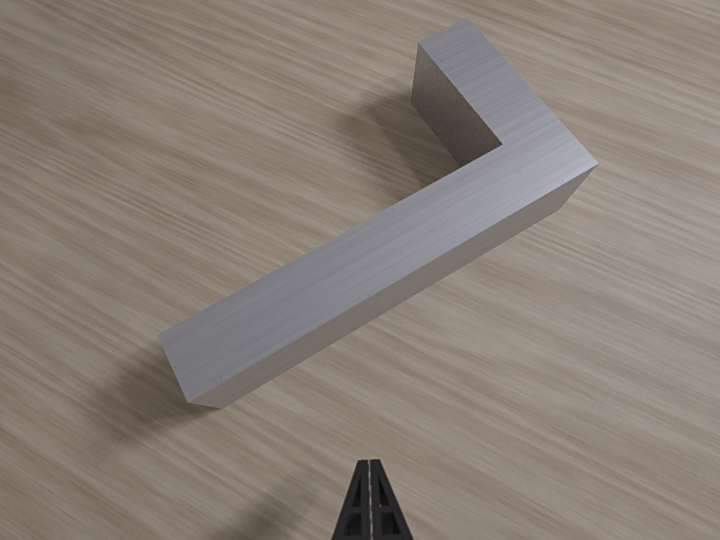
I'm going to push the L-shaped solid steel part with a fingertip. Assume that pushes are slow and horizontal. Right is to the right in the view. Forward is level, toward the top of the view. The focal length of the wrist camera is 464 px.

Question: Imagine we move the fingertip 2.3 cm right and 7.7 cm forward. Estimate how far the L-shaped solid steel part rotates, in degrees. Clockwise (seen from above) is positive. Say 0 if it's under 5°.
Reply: 0

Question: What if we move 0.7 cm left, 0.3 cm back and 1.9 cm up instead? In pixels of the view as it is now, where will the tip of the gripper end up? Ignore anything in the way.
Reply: (339, 490)

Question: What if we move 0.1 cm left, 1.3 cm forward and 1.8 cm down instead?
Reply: (367, 423)

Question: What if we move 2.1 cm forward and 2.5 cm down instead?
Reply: (368, 398)

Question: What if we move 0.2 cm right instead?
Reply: (377, 471)

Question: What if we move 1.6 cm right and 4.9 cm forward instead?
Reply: (418, 303)
